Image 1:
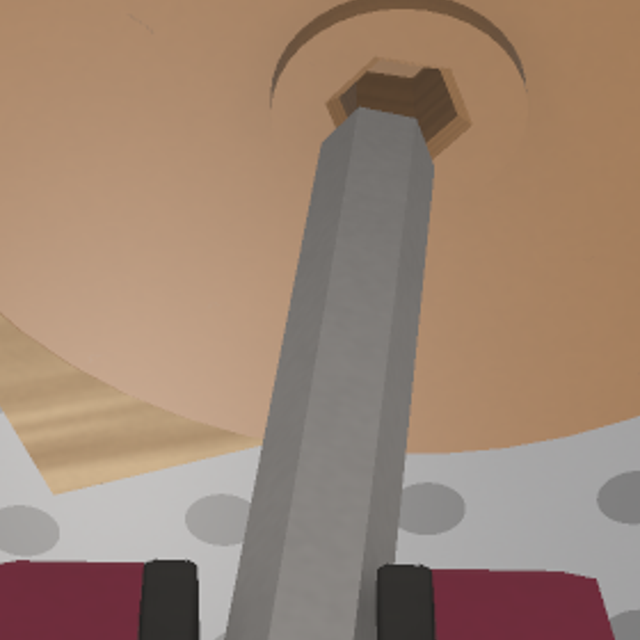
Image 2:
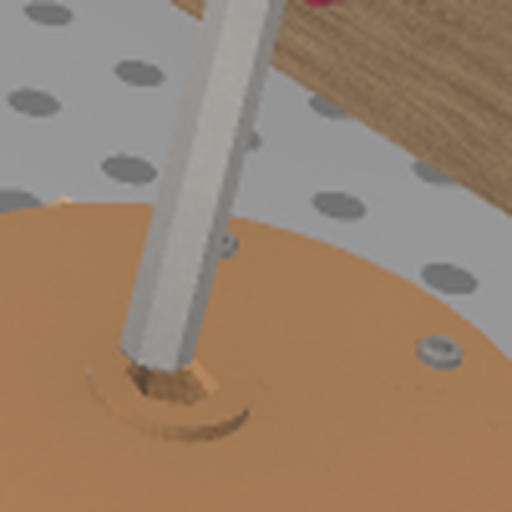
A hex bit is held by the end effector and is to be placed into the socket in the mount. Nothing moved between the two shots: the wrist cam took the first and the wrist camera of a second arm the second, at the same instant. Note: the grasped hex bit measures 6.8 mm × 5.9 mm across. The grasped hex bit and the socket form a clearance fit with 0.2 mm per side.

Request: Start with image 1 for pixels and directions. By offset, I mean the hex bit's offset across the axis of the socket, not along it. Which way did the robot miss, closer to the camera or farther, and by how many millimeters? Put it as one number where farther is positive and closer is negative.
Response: +1.4 mm
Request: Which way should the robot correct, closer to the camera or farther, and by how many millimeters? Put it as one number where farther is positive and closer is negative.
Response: -1.4 mm
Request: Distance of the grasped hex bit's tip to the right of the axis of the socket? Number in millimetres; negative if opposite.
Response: -1.3
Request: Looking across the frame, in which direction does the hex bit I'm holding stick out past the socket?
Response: To the left.
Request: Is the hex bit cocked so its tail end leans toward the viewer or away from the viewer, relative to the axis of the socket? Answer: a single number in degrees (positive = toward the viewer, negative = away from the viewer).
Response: 9.2
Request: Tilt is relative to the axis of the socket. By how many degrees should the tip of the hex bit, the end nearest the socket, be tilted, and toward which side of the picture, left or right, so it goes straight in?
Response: 5.3° to the left
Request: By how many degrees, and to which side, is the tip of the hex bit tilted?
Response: 5.3° to the right
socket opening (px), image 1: (398, 113)
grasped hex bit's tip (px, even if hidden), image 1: (378, 151)
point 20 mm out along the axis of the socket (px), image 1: (412, 349)
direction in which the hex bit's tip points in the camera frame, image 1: [0.15, -0.45, 0.88]
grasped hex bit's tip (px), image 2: (154, 359)
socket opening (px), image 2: (171, 378)
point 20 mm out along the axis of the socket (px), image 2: (211, 193)
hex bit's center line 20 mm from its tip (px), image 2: (205, 158)
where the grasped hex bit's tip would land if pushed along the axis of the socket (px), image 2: (151, 375)
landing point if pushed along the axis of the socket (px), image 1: (377, 133)
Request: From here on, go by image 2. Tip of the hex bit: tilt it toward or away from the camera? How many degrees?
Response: Away, 10.4°
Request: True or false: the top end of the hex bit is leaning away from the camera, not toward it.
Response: True
